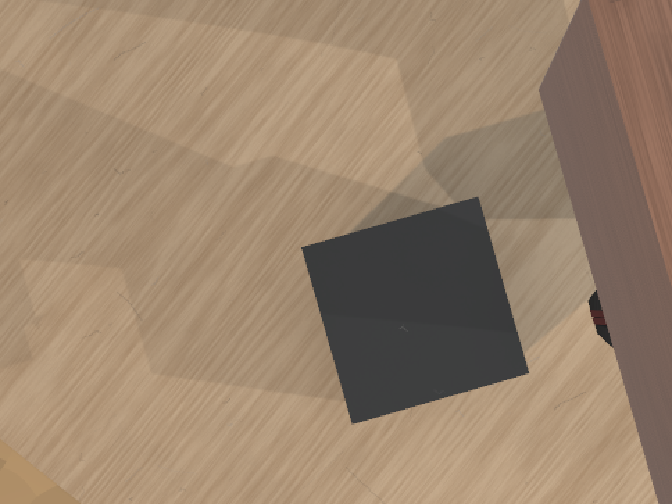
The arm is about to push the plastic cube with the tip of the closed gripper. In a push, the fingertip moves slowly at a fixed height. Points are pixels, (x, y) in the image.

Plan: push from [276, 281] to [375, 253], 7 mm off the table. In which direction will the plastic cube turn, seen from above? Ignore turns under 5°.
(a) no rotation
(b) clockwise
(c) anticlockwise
b

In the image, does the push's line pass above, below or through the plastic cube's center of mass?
Above it

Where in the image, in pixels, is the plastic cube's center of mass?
[417, 310]

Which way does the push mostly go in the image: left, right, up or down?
right
